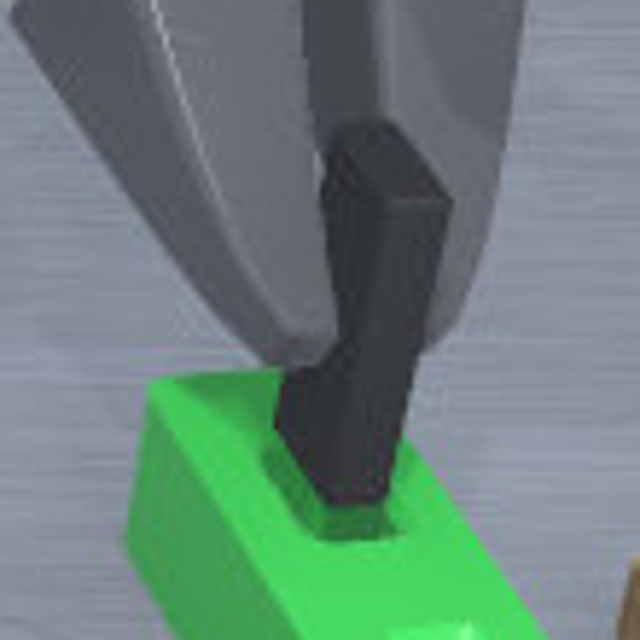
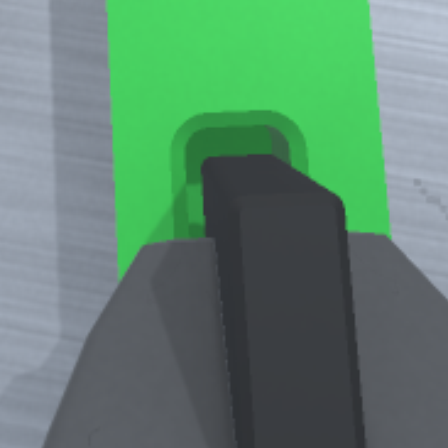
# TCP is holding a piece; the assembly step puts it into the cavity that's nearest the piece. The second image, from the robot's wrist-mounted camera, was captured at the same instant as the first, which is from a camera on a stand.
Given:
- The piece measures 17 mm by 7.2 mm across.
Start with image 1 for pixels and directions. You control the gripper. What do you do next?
Move the piece 1.0 mm to the near side. Then push it straight in.
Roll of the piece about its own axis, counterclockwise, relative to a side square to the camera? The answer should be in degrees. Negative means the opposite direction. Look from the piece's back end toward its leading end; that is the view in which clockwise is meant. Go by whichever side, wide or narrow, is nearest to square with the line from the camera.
27
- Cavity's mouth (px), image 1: (329, 482)
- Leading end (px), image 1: (327, 466)
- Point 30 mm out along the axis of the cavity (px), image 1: (379, 228)
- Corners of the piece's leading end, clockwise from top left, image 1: (276, 429), (327, 425), (380, 505), (328, 509)
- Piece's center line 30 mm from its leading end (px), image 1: (381, 213)
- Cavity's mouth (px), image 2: (244, 238)
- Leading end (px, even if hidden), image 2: (246, 252)
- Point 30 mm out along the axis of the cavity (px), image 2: (286, 304)
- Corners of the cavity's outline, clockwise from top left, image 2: (183, 129), (289, 124), (307, 352), (196, 357)
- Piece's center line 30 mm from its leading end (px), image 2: (285, 322)
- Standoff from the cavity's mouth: 1.2 mm
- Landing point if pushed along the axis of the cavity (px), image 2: (244, 250)
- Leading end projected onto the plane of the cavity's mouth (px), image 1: (325, 476)
